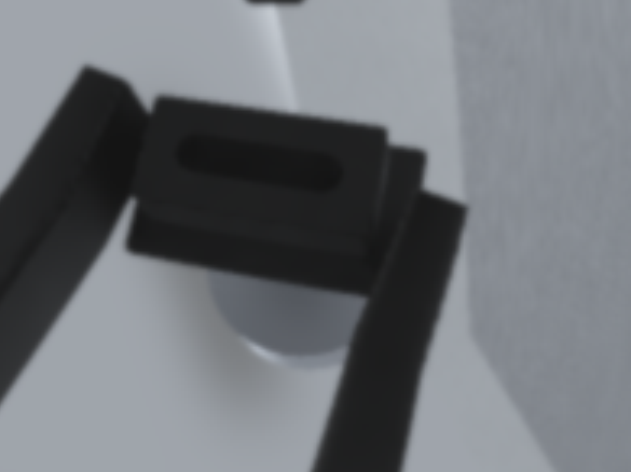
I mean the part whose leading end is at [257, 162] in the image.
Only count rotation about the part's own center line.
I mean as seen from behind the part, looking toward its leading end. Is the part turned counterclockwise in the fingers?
no
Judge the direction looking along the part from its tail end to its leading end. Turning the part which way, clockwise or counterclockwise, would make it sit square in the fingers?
counterclockwise
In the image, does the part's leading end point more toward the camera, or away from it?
toward
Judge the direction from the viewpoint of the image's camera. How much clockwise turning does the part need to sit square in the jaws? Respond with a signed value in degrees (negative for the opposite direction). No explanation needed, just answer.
12
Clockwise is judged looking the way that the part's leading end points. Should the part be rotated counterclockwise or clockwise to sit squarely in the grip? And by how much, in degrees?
12 deg counterclockwise
